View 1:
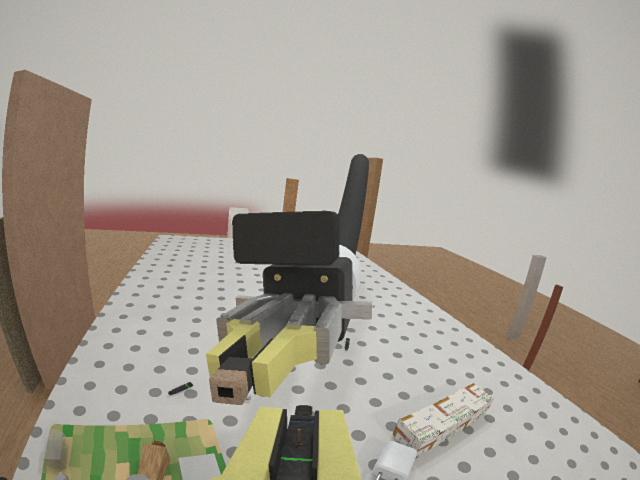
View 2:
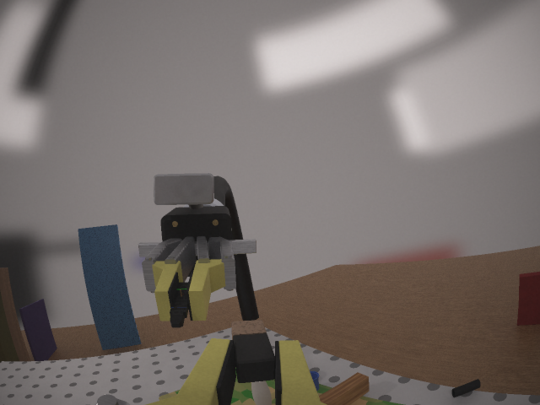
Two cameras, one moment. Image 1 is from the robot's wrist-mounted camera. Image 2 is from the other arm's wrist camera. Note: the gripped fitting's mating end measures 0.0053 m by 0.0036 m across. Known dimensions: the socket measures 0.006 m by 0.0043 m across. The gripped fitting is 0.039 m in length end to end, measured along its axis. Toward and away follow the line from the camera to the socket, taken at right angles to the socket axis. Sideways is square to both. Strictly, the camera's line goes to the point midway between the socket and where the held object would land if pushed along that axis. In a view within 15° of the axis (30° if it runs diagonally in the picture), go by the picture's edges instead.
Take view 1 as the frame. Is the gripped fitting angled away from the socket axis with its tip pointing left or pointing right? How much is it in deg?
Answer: right, 1°

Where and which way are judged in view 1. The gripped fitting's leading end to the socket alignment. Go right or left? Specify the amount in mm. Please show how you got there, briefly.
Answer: Tip at (304, 407), socket at (225, 392)
Gap along the axis ≈ 6.1 mm
Pushed straight in, it lands at (305, 399)
Its miss has a component of 77.3 px right
Scale that way ≈ 2.84 px/mm
Offset = 77.3 / 2.84 = 27.2 mm
So: left, 27.2 mm

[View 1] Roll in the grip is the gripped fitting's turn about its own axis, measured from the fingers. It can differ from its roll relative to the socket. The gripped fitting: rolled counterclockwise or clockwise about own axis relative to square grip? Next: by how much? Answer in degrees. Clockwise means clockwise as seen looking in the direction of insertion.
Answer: 0°

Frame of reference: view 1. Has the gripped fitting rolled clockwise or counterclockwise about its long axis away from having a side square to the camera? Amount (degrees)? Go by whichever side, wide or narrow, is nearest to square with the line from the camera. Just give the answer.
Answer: counterclockwise, 6°

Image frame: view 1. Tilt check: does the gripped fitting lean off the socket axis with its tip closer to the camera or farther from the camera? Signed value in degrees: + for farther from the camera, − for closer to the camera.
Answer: +2

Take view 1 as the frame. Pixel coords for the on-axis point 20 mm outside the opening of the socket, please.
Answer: (206, 420)

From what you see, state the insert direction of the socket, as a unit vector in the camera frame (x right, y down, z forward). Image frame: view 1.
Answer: [0.01, 0.02, 1.00]

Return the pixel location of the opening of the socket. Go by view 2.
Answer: (247, 330)

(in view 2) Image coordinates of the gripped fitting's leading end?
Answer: (175, 325)

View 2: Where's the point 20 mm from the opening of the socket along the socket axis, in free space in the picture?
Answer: (241, 306)

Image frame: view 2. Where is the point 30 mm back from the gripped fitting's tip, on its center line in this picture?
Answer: (183, 292)

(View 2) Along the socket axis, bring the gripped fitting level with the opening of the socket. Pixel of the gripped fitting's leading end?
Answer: (173, 334)

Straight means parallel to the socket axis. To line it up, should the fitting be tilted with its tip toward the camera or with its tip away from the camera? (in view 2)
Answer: Tilt it 2° with its tip toward the camera.

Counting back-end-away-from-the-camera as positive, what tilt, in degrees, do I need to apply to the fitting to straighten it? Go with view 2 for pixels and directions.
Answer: 2 degrees
